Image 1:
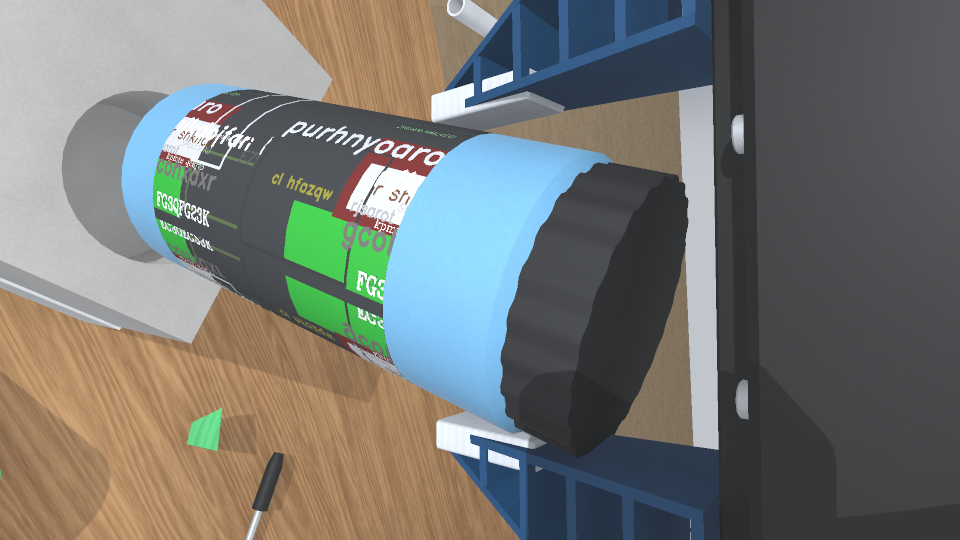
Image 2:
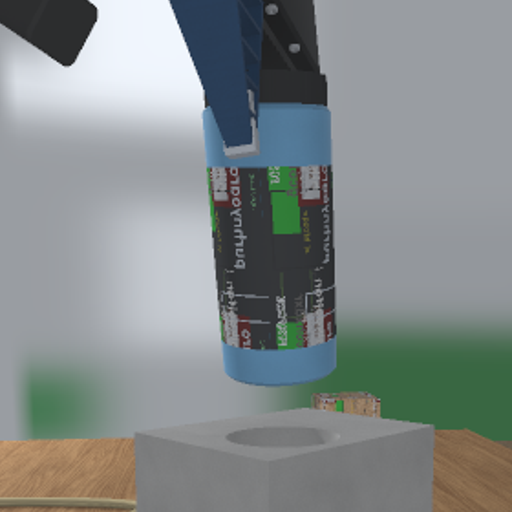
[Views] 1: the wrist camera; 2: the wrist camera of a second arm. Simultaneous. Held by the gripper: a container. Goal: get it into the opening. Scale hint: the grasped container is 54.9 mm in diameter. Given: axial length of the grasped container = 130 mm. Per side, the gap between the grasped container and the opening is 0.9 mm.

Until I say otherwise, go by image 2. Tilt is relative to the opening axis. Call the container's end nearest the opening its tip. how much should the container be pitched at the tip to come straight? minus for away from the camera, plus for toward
+13°
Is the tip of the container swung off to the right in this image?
Yes.
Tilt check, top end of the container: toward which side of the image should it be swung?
Right
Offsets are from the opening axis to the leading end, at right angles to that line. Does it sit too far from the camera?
No.
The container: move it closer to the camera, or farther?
Farther
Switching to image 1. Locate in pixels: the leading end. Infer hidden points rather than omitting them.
(218, 179)
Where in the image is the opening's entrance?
(162, 179)
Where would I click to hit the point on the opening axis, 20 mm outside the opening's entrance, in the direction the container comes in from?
(195, 177)
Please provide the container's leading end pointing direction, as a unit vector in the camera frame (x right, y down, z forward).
[-0.82, -0.28, 0.51]
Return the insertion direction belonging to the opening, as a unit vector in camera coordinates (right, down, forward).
[-0.84, -0.06, 0.54]
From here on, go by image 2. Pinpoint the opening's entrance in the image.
(283, 436)
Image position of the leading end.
(281, 369)
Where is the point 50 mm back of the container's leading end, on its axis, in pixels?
(275, 266)
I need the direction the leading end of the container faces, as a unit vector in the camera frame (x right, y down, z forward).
[0.01, 0.94, 0.35]
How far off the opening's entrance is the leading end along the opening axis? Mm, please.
33.4 mm
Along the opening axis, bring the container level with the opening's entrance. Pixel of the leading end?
(281, 436)
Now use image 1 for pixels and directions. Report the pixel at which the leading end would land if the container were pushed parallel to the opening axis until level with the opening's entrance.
(160, 182)
